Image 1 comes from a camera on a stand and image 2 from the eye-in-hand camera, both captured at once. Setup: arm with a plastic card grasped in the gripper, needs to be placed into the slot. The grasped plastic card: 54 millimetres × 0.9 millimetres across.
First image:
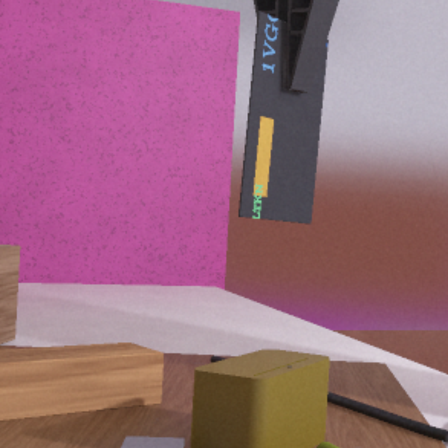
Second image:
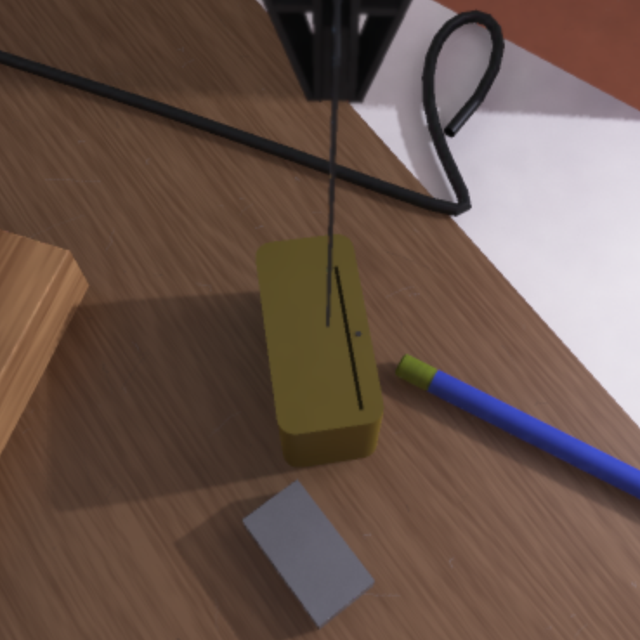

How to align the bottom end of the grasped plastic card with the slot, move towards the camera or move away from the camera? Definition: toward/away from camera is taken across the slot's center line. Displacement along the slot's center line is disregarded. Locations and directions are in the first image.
towards

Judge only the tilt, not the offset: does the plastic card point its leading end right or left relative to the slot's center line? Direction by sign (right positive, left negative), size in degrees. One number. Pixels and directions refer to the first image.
-2

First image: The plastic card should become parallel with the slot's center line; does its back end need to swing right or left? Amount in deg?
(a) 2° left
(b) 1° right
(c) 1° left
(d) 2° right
a

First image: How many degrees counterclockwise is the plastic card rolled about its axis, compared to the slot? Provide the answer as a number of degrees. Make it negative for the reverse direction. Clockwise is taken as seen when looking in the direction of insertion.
-10

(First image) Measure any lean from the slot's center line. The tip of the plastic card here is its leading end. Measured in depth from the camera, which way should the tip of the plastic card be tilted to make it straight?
Away from the camera

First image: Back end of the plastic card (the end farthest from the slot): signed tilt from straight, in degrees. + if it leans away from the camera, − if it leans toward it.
2°

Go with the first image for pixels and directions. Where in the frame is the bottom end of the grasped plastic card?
(276, 220)

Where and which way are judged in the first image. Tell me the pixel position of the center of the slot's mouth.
(282, 366)

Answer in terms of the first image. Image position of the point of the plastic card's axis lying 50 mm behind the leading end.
(287, 107)

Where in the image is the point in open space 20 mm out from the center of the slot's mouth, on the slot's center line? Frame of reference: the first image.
(285, 320)

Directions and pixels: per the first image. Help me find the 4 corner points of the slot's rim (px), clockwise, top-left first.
(253, 375), (305, 358), (308, 358), (256, 375)

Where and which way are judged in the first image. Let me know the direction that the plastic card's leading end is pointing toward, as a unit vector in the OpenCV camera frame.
[-0.09, 1.00, -0.02]

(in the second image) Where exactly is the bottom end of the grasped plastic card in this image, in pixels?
(329, 238)

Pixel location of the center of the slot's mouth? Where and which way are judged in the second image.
(348, 335)

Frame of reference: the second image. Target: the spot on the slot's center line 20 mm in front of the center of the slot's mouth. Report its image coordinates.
(349, 308)

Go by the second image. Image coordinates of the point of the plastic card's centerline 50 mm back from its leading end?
(333, 102)

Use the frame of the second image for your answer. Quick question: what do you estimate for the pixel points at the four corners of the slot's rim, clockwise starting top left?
(334, 268), (338, 268), (363, 407), (358, 407)

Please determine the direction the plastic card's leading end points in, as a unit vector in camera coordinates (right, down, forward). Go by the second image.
[-0.06, 0.44, 0.89]

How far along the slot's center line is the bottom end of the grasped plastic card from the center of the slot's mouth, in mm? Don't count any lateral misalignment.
63 mm

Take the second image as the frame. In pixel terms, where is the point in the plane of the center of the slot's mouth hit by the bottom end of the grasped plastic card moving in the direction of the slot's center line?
(328, 338)

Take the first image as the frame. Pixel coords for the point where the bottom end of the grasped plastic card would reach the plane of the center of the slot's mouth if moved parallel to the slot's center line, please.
(268, 364)

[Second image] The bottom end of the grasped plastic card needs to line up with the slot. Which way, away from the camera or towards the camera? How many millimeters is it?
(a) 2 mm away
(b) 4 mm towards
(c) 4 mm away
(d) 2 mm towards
a

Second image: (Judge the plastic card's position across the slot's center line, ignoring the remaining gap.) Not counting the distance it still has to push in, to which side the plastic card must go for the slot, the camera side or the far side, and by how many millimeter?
To the far side, 2 mm.
